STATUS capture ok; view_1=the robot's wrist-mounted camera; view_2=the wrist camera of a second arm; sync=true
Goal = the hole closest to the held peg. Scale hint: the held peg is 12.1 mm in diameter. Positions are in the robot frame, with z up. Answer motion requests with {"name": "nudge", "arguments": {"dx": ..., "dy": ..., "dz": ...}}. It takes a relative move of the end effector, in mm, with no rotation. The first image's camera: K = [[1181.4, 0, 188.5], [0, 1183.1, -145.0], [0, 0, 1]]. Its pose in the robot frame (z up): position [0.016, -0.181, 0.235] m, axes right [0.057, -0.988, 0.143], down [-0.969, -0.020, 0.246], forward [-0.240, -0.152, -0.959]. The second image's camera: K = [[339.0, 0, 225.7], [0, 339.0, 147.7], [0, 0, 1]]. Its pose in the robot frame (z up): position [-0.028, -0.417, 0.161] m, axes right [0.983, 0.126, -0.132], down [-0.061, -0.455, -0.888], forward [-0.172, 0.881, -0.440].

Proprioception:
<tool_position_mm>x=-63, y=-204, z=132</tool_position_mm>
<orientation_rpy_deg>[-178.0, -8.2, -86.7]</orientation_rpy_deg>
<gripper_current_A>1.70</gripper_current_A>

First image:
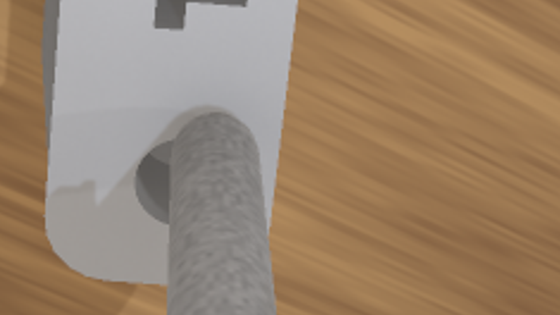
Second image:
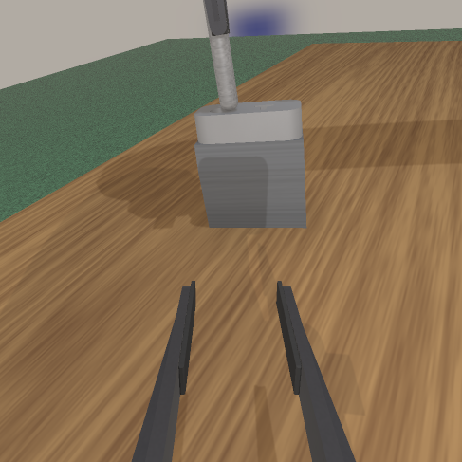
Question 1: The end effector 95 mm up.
{"name": "nudge", "arguments": {"dx": 0, "dy": 0, "dz": 95}}
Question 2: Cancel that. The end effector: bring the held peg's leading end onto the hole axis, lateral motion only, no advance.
{"name": "nudge", "arguments": {"dx": -8, "dy": 4, "dz": 0}}
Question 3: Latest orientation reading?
[-178.0, -8.2, -86.7]
